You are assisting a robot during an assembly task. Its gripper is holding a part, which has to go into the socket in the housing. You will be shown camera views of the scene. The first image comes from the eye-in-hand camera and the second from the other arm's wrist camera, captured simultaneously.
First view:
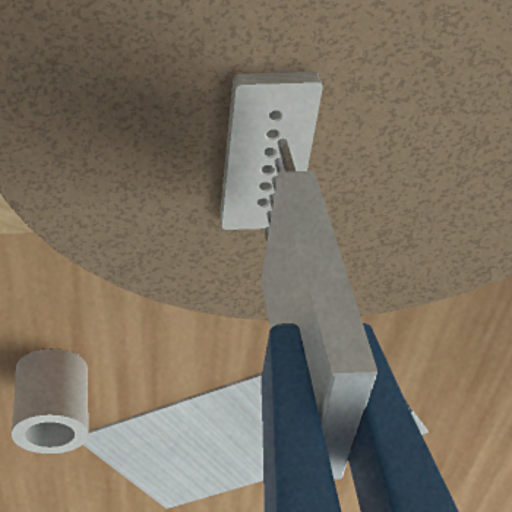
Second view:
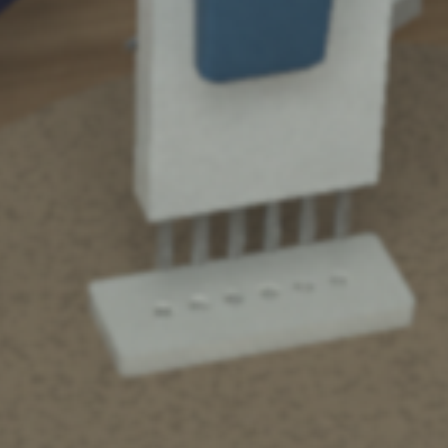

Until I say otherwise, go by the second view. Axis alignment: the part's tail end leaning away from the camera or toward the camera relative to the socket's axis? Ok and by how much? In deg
1° toward
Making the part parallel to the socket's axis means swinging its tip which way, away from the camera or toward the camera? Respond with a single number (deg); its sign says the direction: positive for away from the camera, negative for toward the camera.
-1
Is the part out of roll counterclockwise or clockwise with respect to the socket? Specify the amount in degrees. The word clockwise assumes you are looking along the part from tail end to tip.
0°
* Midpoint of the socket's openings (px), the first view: (268, 161)
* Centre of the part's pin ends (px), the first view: (275, 188)
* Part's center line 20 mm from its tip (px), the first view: (306, 311)
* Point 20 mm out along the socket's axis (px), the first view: (296, 276)
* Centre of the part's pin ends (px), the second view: (253, 251)
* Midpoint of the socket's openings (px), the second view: (251, 294)
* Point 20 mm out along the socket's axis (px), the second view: (259, 121)
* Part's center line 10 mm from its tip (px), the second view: (257, 165)
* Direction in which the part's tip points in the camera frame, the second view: [0.00, 0.81, 0.58]
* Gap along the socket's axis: 0.51 cm
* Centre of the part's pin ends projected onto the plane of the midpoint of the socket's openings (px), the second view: (251, 293)
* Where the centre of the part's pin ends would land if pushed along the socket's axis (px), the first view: (268, 161)
